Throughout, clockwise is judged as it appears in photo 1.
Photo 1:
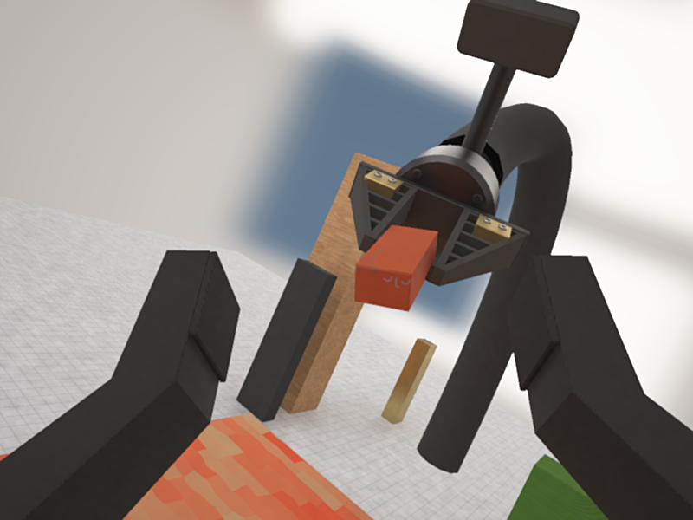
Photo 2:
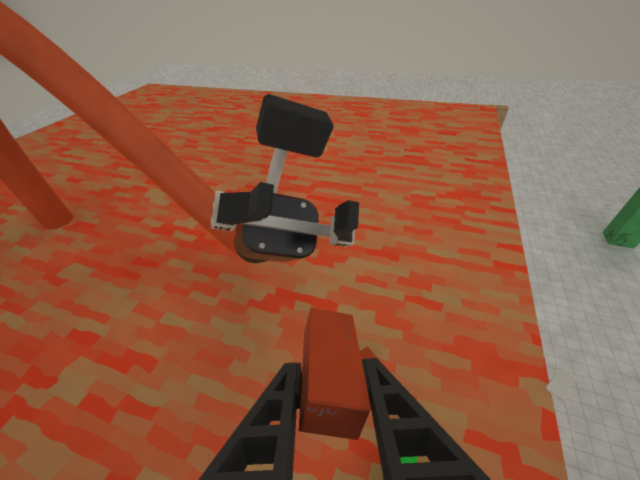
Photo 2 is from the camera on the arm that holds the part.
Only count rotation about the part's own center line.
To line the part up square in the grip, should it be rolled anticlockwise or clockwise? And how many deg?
16 degrees clockwise
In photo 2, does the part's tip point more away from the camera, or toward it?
Away
